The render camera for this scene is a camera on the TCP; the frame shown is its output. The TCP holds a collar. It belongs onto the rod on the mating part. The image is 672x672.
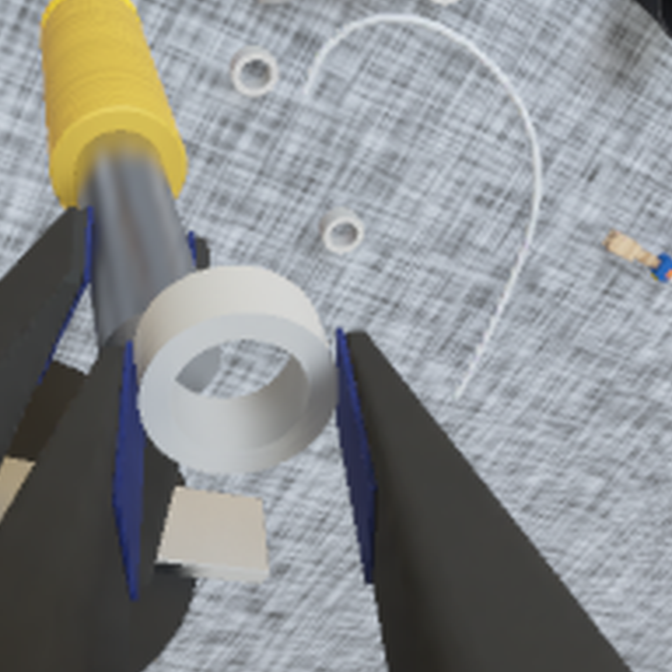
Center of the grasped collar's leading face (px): (228, 346)
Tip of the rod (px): (161, 360)
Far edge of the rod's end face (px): (174, 405)
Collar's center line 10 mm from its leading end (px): (239, 396)
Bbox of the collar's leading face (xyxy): [134, 264, 320, 420]
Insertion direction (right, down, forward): [-0.22, -0.42, 0.88]
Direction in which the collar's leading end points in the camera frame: [-0.16, -0.39, 0.91]
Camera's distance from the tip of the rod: 12.3 cm
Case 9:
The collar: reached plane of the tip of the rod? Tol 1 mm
Yes
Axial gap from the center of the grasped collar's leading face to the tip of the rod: 0.8 mm
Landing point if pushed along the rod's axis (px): (226, 341)
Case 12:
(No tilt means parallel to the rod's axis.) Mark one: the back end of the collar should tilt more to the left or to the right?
right
